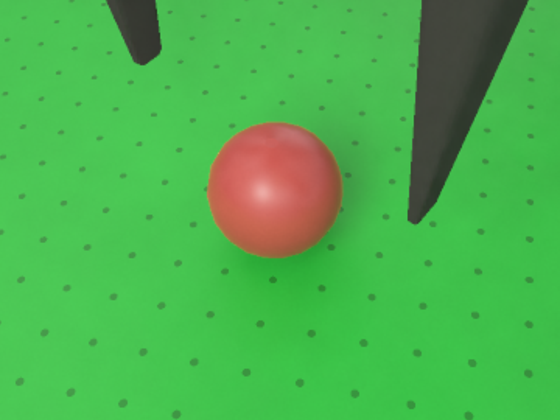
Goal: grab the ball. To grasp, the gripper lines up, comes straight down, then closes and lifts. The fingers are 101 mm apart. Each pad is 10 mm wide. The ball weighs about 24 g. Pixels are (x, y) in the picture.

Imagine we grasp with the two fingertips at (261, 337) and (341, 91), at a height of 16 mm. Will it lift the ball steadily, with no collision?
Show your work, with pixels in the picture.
Way in: clear.
The fingers overlap it by 26 mm from their tips.
Width at the pads: 41 mm
Once gripped, the pads press on it about 20° from head-on.
Weight: about 24 g
Center of mass: (275, 189), 10 mm horizontally from the middle of where it's gripped
The pads can hold that.
Answer: Yes.
